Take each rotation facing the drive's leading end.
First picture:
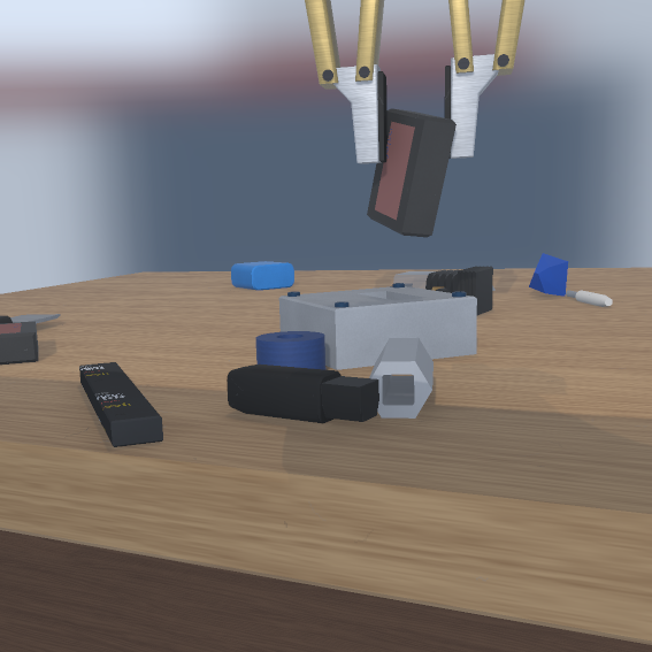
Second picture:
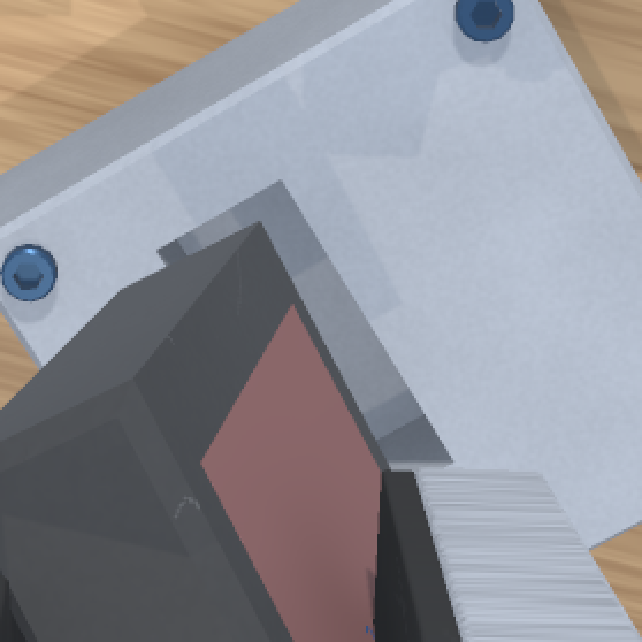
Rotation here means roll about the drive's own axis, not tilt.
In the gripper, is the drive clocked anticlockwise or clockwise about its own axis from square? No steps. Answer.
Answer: Clockwise
